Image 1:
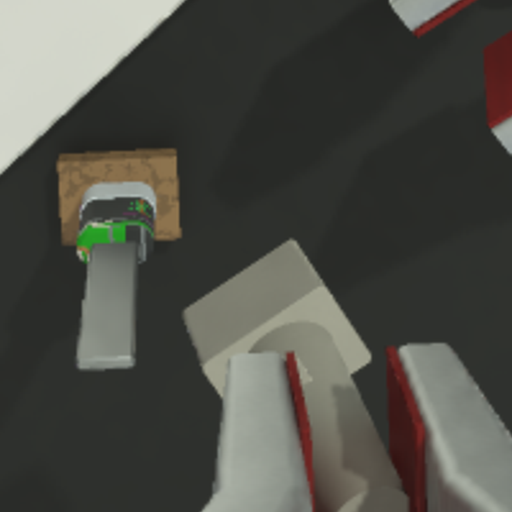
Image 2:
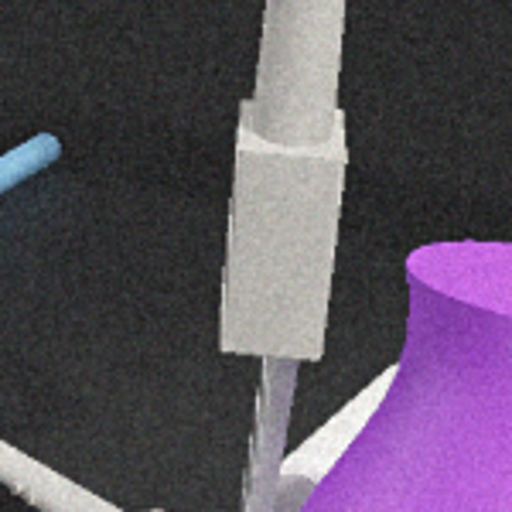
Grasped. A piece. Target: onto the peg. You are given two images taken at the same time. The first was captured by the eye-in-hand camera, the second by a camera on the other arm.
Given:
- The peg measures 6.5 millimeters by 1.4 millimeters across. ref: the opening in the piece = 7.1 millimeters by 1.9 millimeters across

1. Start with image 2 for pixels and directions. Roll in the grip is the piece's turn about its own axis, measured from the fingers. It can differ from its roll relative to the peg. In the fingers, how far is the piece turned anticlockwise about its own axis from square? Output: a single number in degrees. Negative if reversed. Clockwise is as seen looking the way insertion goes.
+30
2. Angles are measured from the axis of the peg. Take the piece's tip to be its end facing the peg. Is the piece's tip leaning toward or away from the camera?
It's leaning away from the camera.
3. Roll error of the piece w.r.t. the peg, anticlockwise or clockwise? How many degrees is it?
Anticlockwise, 30°
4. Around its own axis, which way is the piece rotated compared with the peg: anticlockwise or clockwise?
Anticlockwise
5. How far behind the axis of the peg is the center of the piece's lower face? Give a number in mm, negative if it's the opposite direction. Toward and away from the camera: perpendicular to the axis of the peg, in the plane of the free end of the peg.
-18.3
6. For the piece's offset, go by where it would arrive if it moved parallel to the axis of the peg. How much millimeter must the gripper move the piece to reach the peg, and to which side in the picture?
1.6 mm to the right
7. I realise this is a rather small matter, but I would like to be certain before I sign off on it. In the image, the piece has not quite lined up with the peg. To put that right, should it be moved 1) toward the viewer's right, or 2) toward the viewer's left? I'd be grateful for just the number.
1
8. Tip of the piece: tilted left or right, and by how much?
Right by 3°
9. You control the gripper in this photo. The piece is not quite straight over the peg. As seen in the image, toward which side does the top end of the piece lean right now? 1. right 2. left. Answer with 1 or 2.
2
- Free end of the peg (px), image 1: (104, 364)
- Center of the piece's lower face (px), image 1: (259, 308)
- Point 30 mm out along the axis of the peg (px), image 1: (96, 460)
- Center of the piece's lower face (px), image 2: (269, 326)
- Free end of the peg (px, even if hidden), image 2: (287, 320)
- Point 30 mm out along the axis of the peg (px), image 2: (336, 26)
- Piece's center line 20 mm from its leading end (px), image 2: (292, 118)
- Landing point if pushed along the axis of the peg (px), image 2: (261, 378)
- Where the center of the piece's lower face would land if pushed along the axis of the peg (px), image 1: (257, 295)
